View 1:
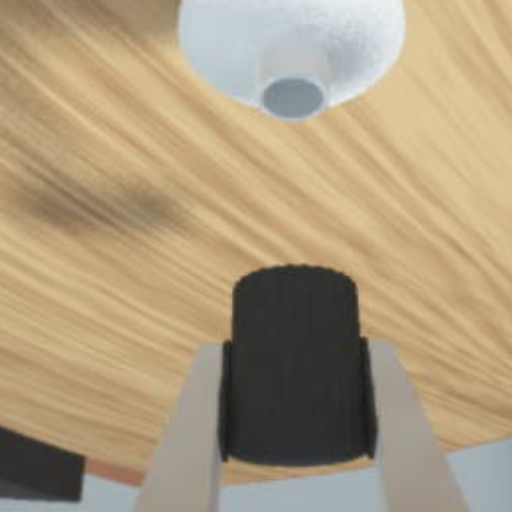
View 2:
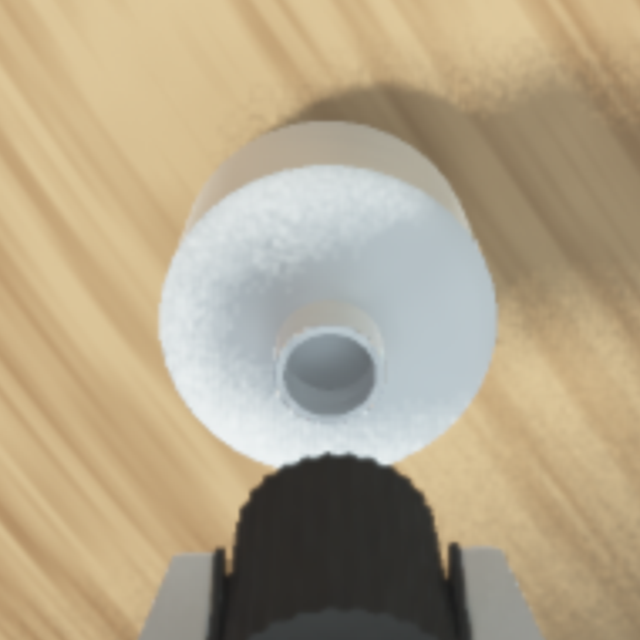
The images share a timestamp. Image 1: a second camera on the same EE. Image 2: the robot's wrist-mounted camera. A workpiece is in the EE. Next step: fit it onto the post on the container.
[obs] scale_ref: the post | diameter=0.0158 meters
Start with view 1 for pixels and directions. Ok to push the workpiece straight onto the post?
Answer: Yes. It's lined up and straight, so slide it straight on.
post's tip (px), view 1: [292, 98]
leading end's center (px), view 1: [295, 291]
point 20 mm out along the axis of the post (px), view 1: [294, 177]
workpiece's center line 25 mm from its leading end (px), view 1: [297, 430]
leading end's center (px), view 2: [335, 537]
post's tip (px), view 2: [329, 375]
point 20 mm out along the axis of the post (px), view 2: [331, 438]
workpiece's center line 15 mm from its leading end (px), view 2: [338, 615]
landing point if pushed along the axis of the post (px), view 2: [331, 376]
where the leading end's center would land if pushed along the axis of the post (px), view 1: [292, 98]
